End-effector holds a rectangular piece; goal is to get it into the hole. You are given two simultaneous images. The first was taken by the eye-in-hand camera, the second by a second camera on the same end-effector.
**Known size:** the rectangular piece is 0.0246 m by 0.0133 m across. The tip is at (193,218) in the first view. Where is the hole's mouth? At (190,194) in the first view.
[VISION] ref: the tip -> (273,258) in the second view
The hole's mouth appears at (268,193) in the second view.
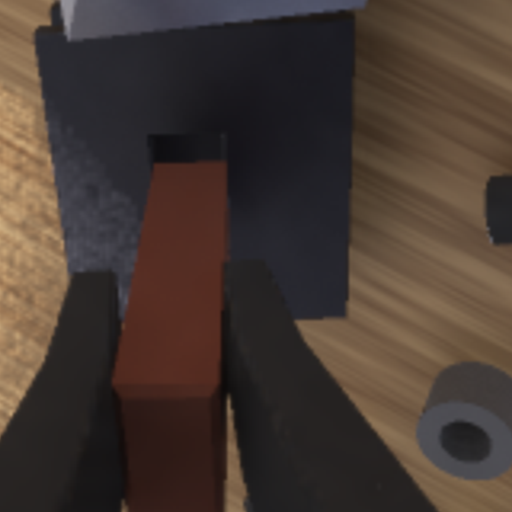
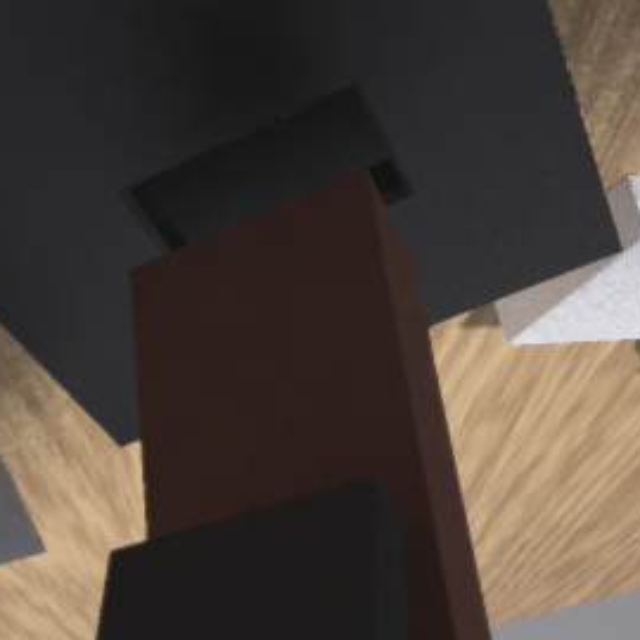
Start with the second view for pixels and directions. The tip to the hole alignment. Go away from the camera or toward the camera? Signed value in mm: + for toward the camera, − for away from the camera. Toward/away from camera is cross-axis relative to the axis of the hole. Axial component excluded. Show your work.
The second view: tip at (273,258), hole at (268,193)
The first view: tip at (193,218), hole at (190,194)
Let g be the gap along the axis, d the offset away from the second view's camera, and s the offset to the right in the second view
s ≈ -0.4 mm
In the second view it looks 6.0 mm out along the axis: 0.66 g + 0.75 d = 6.0
In the first view it looks 1.2 mm across the axis (right is positive): -0.98 d - 0.18 s = 1.2
Solving: g = 10.4 mm, d = -1.2 mm
So: -1.2
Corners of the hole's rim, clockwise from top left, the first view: (151,138), (221,135), (226,247), (160,249)
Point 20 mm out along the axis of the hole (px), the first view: (184,242)
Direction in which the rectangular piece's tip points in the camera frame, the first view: [0.05, -0.50, 0.86]
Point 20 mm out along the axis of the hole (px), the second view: (288,341)
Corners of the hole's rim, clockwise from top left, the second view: (127,194), (355,89), (405,192), (192,283)
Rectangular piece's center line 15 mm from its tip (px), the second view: (289,376)
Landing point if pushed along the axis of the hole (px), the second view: (263,184)
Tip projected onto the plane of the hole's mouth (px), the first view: (196,194)
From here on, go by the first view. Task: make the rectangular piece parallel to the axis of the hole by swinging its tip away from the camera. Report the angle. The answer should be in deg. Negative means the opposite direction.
0
